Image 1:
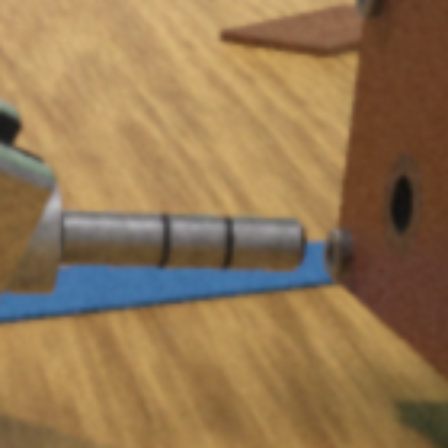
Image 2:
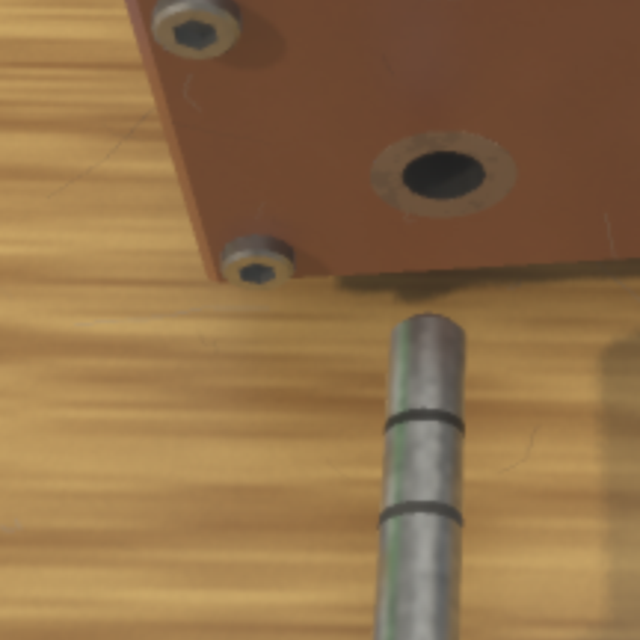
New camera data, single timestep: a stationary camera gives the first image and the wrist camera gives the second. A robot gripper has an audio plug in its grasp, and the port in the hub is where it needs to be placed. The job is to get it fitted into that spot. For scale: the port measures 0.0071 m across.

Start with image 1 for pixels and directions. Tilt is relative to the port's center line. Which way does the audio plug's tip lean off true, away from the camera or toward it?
Toward
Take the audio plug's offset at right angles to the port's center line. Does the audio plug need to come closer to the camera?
Yes.
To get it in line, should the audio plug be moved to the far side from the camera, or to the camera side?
To the camera side, 3.0 mm.
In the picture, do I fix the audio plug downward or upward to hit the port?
Fix it upward in the picture.
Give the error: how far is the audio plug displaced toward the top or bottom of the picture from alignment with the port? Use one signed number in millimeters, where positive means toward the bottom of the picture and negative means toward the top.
+5.0 mm
